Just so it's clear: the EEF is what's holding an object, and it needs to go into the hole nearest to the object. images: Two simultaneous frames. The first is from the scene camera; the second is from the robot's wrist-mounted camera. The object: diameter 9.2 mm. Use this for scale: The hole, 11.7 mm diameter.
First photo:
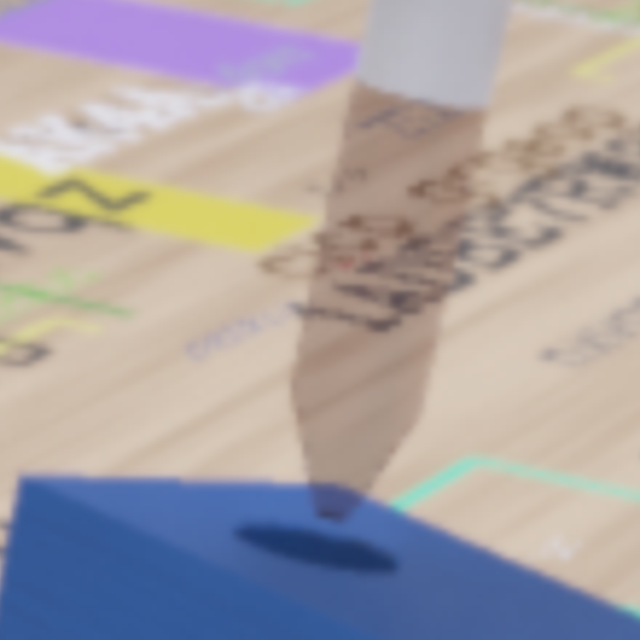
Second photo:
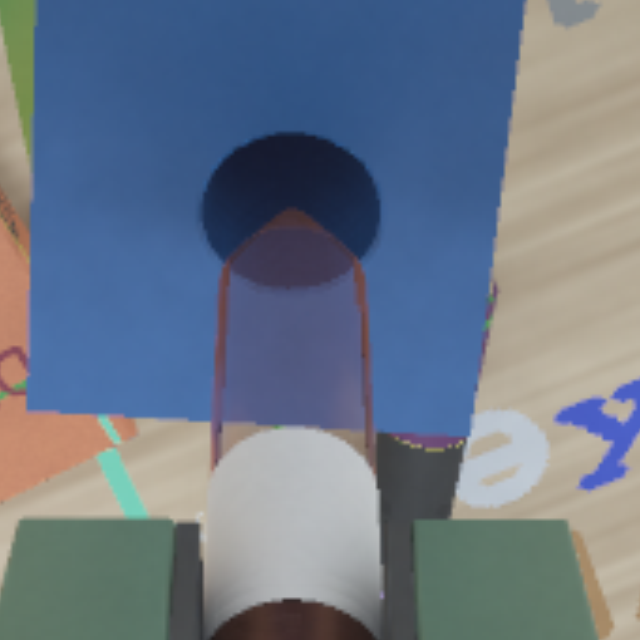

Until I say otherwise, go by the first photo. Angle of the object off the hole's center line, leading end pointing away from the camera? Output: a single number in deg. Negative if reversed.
0
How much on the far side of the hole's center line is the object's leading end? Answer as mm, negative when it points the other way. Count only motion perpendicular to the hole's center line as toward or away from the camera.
-0.5
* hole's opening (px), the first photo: [317, 546]
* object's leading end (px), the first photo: [330, 516]
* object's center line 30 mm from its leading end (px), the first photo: [422, 87]
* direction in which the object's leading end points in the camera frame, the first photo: [-0.22, 0.94, 0.27]
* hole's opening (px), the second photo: [290, 215]
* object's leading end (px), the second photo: [292, 224]
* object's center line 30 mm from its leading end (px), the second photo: [292, 500]
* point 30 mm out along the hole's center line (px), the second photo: [290, 484]
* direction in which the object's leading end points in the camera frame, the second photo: [0.00, -0.53, 0.85]
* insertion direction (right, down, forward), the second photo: [0.00, -0.53, 0.85]
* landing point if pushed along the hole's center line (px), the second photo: [292, 206]
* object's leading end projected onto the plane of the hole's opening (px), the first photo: [323, 549]
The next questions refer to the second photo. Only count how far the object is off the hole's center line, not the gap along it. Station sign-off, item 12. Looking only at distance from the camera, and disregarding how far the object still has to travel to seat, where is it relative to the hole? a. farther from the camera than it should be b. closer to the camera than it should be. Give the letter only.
b
